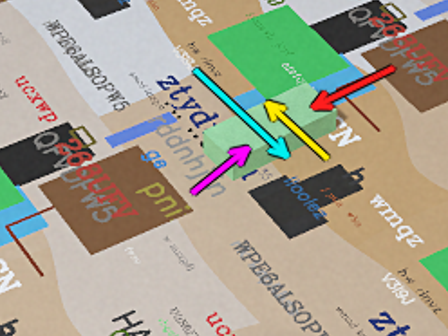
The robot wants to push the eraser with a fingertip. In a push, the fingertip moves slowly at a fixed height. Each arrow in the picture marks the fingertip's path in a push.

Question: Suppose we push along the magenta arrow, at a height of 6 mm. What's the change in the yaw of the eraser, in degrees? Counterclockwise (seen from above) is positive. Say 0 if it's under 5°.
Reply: 0

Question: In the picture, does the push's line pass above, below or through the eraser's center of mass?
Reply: Through it

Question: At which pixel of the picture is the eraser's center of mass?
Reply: (269, 130)

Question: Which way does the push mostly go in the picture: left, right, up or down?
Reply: right

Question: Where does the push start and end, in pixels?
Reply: From (193, 191) to (247, 148)
